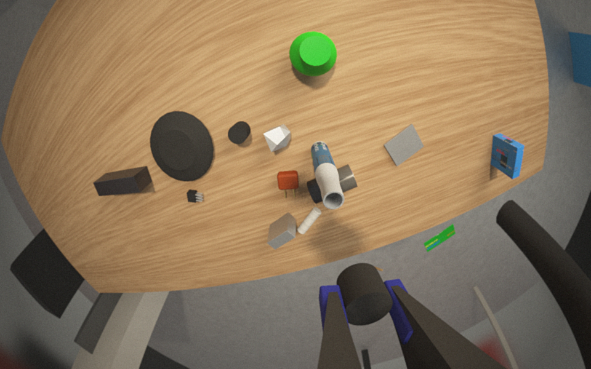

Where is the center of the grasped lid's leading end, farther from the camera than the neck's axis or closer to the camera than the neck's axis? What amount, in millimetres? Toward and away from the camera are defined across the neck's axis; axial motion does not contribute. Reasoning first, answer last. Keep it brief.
Leading end at (357, 279), neck at (333, 200)
Gap along the axis ≈ 76.0 mm
Pushed straight on, it lands at (337, 204)
Its miss has a component of 4.6 px farther from the camera
Scale that way ≈ 1.01 px/mm
Offset = 4.6 / 1.01 = 4.6 mm
Answer: 4.6 mm farther
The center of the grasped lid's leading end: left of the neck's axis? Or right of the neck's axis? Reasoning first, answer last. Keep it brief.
Leading end at (357, 279), neck at (333, 200)
Gap along the axis ≈ 76.0 mm
Pushed straight on, it lands at (337, 204)
Its miss has a component of 2.8 px right
Scale that way ≈ 1.23 px/mm
Offset = 2.8 / 1.23 = 2.3 mm
Answer: right
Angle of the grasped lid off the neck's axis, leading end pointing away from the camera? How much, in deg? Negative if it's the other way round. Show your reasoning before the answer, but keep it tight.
Leading end at (357, 279)
20 mm back along its center line: (366, 305)
If it were straight, that would be at (364, 310)
The difference has a component of 3.7 px closer to the camera
At about 0.88 px/mm, that's 3.7 / 0.88 = 4.2 mm
Its tail end leans asin(4.2 / 20) = 12° that way, so its leading end points farther from the camera
Answer: 12
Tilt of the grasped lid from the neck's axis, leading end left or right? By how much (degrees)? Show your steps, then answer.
Leading end at (357, 279)
20 mm back along its center line: (366, 305)
If it were straight, that would be at (364, 310)
The difference has a component of 3.1 px right
At about 2.06 px/mm, that's 3.1 / 2.06 = 1.5 mm
Its tail end leans asin(1.5 / 20) = 4° that way, so its leading end points left
Answer: 4° left
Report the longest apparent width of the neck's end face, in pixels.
22
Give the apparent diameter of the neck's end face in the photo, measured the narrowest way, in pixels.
18
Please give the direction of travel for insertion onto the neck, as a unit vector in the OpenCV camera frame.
[0.01, -0.48, 0.88]
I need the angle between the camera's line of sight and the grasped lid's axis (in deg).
44
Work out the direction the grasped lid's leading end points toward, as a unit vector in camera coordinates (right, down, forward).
[0.00, -0.27, 0.96]
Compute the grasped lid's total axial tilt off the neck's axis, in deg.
13
